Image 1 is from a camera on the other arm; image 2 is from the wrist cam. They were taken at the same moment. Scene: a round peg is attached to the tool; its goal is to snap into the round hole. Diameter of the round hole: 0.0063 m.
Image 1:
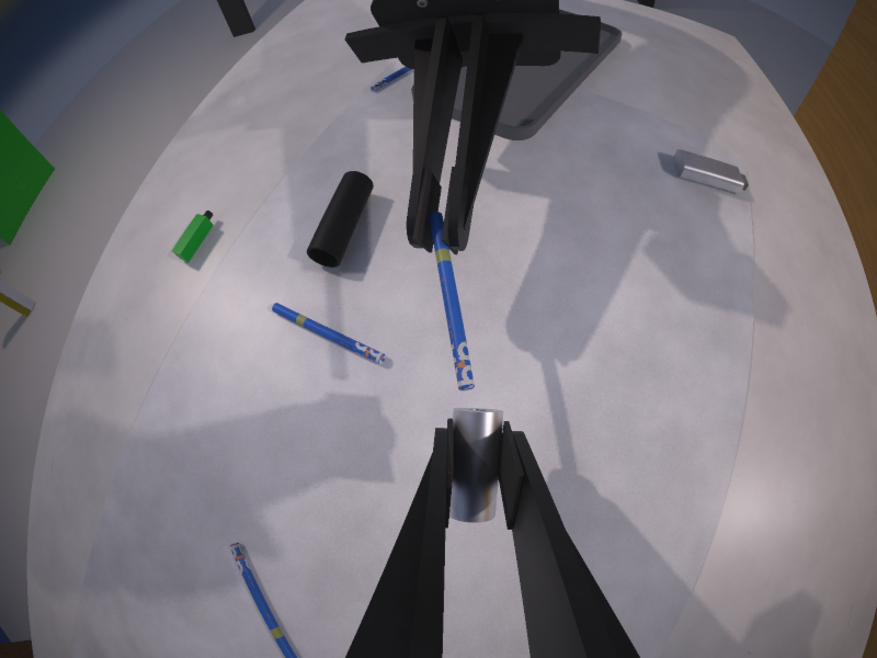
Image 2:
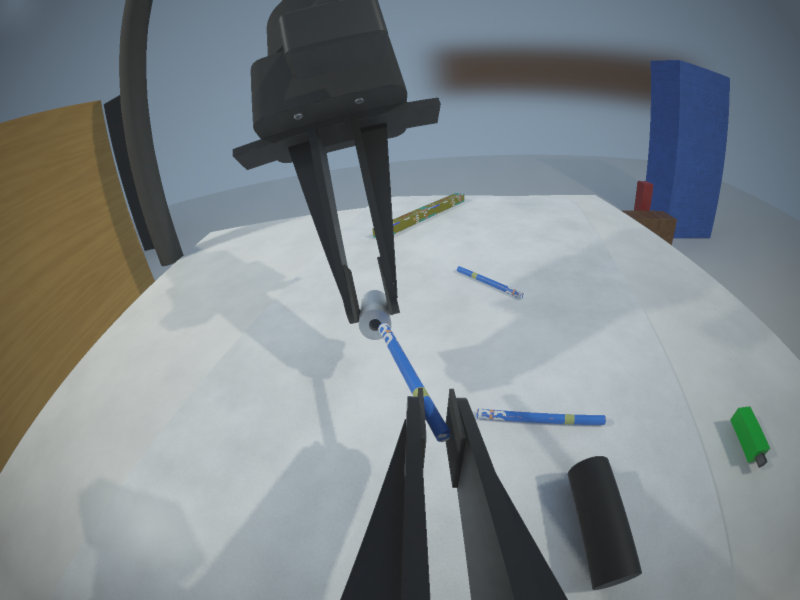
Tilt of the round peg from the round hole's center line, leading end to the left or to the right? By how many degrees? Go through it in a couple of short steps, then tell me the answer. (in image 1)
Leading end at [466, 389]
50 mm back along its center line: [442, 254]
If it were straight, that would be at [473, 238]
The difference has a component of 32.1 px to the left
At about 2.85 px/mm, that's 32.1 / 2.85 = 11.3 mm
Its rear end leans asin(11.3 / 50) = 13° that way, so its leading end points to the right
Final answer: right, 13°
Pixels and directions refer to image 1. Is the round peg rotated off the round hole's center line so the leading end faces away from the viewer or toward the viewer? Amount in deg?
toward, 13°
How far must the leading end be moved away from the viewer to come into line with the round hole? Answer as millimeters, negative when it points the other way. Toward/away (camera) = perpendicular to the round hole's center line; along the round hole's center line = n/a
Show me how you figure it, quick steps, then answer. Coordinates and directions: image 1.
Image 1: leading end at [466, 389], round hole at [478, 410]
Image 2: leading end at [383, 327], round hole at [375, 325]
Let g be the gap along the axis, d the offset away from image 1's camera, and s the offset to the right in image 1
s ≈ -4.1 mm
In image 1 it looks 6.4 mm out along the axis: 1.0 g + 0.08 d = 6.4
In image 2 it looks 1.1 mm out along the axis: 0.36 g + 0.92 d + 0.13 s = 1.1
Solving: g = 6.5 mm, d = -0.8 mm
Final answer: 0.8
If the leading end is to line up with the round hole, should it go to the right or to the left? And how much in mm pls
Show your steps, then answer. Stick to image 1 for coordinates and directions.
Leading end at [466, 389], round hole at [478, 410]
Gap along the axis ≈ 6.5 mm
Pushed straight in, it lands at [465, 409]
Its miss has a component of 12.8 px to the left
Scale that way ≈ 3.15 px/mm
Offset = 12.8 / 3.15 = 4.1 mm
Final answer: right, 4.1 mm
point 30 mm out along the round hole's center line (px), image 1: [483, 316]
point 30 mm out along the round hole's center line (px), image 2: [375, 351]
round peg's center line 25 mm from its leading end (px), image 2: [400, 358]
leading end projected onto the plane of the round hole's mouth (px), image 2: [383, 322]
